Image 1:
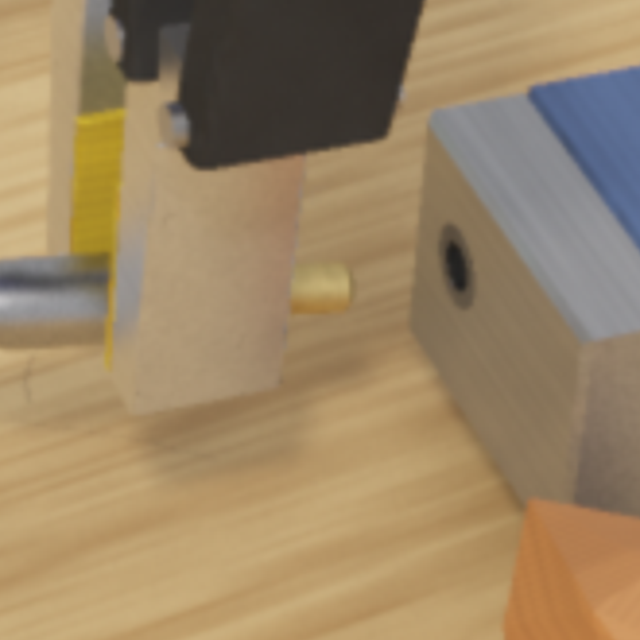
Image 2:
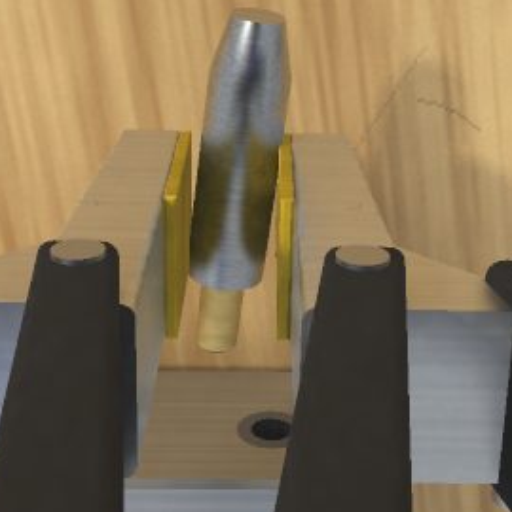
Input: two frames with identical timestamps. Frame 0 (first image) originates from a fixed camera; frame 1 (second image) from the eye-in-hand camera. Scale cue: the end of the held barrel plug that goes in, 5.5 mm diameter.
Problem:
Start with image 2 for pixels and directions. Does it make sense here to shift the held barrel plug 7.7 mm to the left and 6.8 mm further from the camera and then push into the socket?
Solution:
No. That move goes the wrong way. Tilt the held barrel plug's rear end 7° to the left and 5° further from the camera, pivoting on its tip. Shift the held barrel plug 7.7 mm to the right and 6.8 mm further from the camera. Then slide it straight in.
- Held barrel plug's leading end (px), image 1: (349, 286)
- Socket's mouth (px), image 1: (457, 266)
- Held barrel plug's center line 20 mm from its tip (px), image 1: (168, 295)
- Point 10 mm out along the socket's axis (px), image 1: (373, 283)
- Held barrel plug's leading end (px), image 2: (215, 345)
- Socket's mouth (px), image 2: (271, 429)
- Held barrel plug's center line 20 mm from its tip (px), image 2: (233, 207)
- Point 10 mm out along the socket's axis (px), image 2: (272, 365)
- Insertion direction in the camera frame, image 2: [-0.02, 0.95, 0.31]
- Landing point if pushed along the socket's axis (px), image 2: (215, 456)
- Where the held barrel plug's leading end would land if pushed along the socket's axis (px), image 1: (489, 257)
